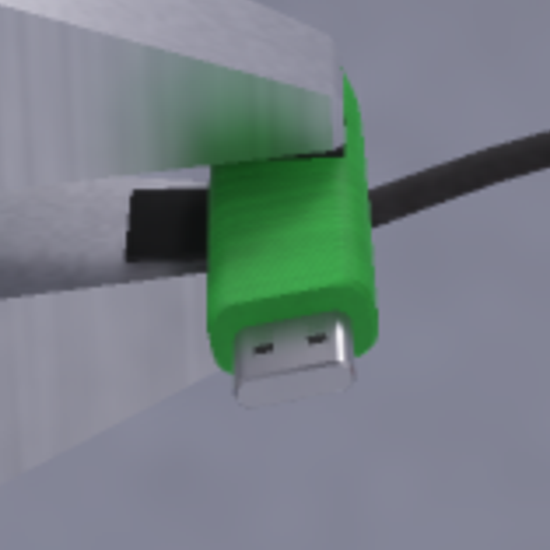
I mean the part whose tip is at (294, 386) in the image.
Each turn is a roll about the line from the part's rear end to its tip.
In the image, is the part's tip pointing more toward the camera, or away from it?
toward

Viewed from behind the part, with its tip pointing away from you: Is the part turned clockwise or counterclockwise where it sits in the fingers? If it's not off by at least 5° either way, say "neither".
clockwise

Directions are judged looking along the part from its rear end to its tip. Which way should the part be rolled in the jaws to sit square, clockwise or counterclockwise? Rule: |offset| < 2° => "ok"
counterclockwise

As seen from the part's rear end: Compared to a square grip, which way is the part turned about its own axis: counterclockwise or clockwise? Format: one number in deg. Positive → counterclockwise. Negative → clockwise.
-9
